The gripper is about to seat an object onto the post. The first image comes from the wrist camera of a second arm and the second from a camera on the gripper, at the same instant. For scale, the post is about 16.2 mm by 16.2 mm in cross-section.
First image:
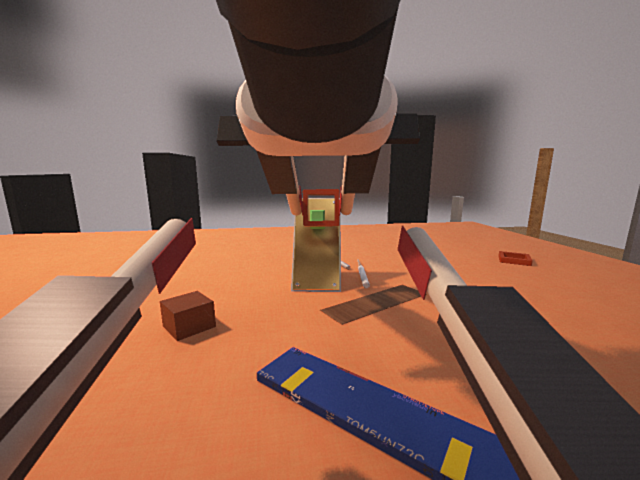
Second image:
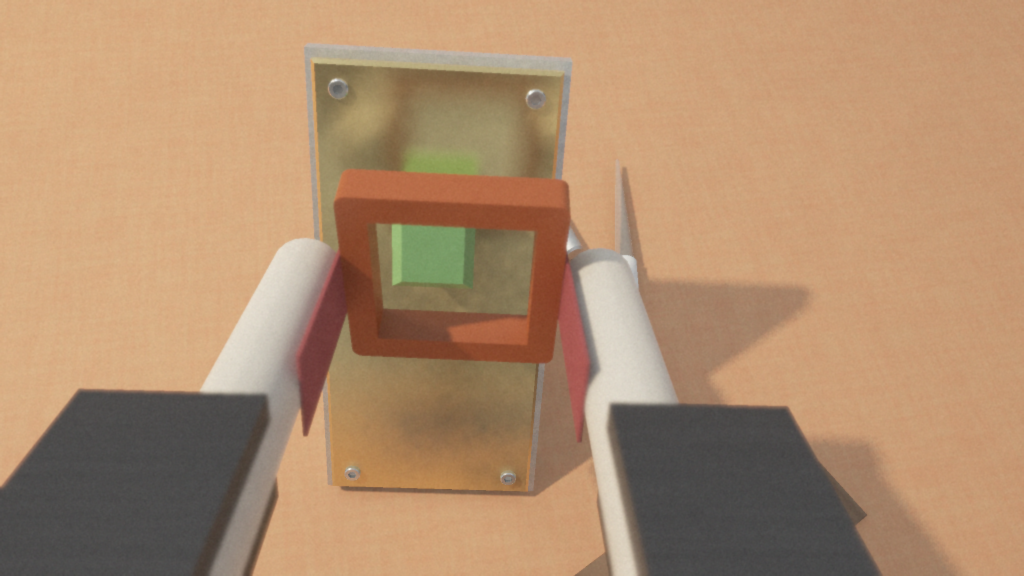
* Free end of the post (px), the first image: (317, 216)
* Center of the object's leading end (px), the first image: (321, 208)
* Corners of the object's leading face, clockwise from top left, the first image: (303, 191), (339, 190), (339, 226), (303, 226)
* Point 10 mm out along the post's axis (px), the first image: (316, 212)
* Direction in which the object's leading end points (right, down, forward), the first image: [0.05, 0.05, 1.00]
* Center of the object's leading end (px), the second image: (455, 258)
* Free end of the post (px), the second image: (432, 254)
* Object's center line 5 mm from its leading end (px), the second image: (453, 277)
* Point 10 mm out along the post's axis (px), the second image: (429, 277)
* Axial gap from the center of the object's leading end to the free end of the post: 10.1 mm
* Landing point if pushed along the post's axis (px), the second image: (457, 236)
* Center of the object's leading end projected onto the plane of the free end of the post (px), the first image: (321, 212)
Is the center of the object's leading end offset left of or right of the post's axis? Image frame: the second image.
Right
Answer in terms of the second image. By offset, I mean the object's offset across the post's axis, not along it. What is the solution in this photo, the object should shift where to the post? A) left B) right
A
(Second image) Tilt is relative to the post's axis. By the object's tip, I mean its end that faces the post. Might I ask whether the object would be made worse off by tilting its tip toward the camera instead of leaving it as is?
Yes
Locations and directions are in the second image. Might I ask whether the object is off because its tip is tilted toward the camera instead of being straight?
Yes
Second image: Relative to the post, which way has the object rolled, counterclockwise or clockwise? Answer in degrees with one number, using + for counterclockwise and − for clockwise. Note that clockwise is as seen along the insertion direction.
1
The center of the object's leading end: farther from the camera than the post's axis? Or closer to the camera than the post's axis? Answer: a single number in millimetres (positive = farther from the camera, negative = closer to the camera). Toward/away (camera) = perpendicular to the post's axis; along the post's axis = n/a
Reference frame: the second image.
-4.6
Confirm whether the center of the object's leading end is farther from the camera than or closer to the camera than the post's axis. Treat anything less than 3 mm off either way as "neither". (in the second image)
Closer
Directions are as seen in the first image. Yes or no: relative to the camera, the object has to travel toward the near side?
Yes
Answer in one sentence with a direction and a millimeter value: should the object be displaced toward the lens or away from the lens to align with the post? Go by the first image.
It should be displaced 3.9 mm toward the lens.
